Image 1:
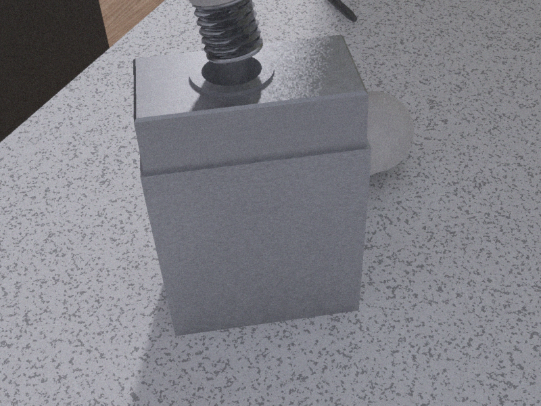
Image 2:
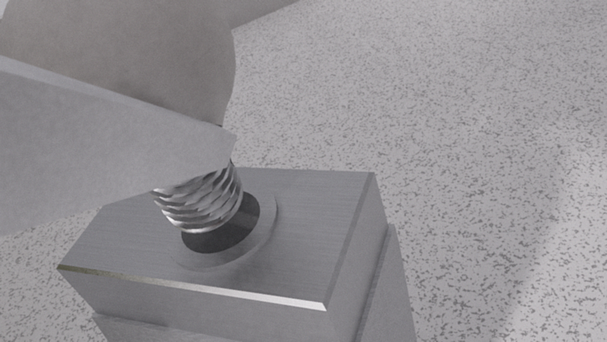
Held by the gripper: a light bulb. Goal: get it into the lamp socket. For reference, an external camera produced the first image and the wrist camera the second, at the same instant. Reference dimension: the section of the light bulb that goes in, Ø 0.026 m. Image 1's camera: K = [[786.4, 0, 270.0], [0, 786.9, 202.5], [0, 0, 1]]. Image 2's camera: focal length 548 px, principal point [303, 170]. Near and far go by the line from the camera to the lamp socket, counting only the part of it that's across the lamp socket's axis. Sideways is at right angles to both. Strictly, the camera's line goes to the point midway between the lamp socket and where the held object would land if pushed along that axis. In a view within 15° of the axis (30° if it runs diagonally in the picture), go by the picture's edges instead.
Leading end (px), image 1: [235, 51]
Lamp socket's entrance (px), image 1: [231, 69]
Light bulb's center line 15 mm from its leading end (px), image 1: [226, 19]
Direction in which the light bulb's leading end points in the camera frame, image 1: [0.21, 0.82, 0.54]
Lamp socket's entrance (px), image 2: [220, 220]
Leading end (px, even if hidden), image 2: [204, 199]
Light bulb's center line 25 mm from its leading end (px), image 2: [175, 148]
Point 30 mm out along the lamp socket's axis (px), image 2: [181, 150]
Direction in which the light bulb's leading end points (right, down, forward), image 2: [0.19, 0.60, 0.78]
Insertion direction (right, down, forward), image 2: [0.27, 0.72, 0.64]
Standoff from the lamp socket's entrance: 8.8 mm
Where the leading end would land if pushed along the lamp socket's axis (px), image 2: [215, 218]
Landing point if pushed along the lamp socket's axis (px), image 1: [236, 69]
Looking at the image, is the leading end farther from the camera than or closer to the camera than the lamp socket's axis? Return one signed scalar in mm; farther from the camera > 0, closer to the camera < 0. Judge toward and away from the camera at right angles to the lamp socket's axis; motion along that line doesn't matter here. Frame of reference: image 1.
-0.5
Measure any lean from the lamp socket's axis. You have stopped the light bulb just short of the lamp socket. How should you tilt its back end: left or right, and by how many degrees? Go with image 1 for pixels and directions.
Right, 8°
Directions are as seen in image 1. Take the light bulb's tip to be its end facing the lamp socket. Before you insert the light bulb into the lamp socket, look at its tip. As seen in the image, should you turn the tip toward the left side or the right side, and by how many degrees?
The left side, 8 degrees
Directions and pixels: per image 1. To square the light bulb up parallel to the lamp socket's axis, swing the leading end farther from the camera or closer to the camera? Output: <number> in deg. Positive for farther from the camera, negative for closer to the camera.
8
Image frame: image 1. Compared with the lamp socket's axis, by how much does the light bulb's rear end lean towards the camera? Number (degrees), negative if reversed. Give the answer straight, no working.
-8
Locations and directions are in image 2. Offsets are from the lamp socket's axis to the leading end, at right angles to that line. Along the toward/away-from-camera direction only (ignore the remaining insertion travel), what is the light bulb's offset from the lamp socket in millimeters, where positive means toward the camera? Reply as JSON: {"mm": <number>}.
{"mm": -2.0}
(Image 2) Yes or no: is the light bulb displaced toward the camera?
No
